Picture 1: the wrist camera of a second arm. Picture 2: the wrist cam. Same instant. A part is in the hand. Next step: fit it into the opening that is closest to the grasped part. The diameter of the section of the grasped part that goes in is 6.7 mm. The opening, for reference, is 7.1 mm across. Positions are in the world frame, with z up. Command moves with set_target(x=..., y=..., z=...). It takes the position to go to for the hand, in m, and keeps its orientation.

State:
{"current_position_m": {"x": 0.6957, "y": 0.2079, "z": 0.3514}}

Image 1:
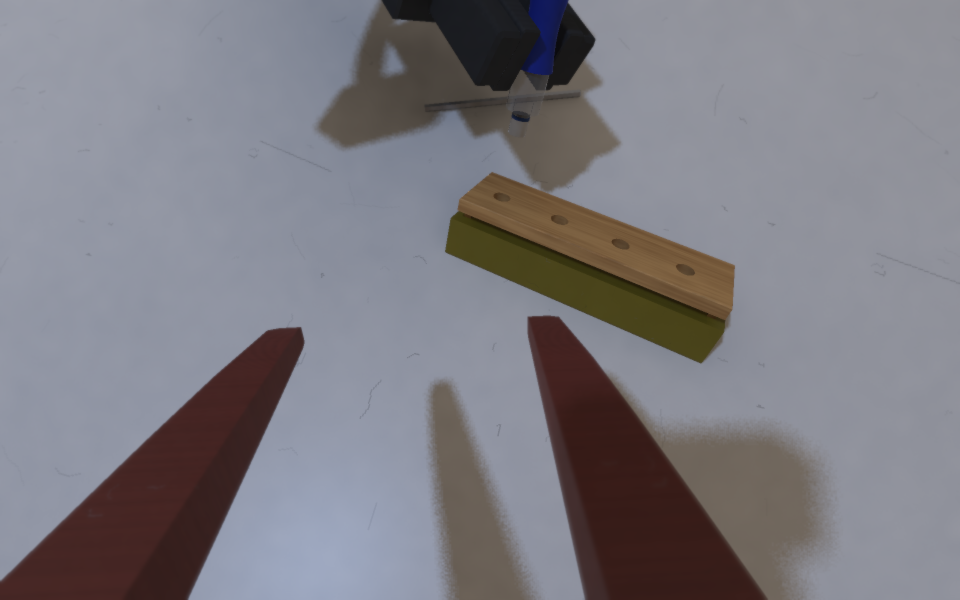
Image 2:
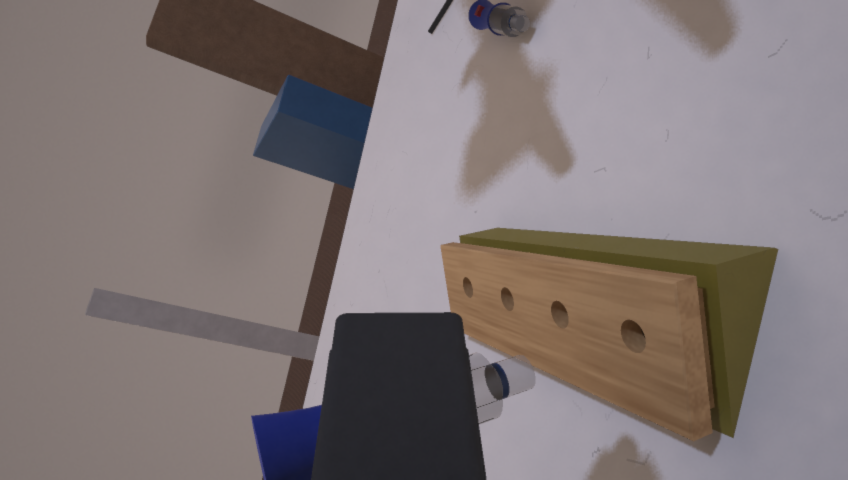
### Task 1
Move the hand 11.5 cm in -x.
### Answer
set_target(x=0.5807, y=0.2079, z=0.3514)
